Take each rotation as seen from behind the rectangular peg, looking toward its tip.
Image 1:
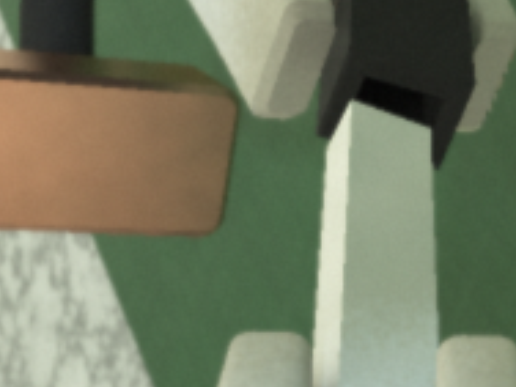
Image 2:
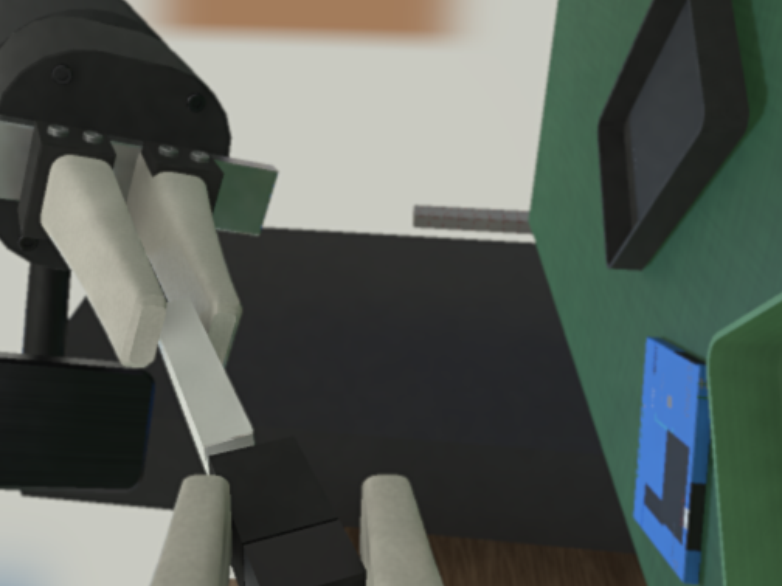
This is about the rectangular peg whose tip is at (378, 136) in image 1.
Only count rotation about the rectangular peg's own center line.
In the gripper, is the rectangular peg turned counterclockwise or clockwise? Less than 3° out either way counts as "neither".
Clockwise
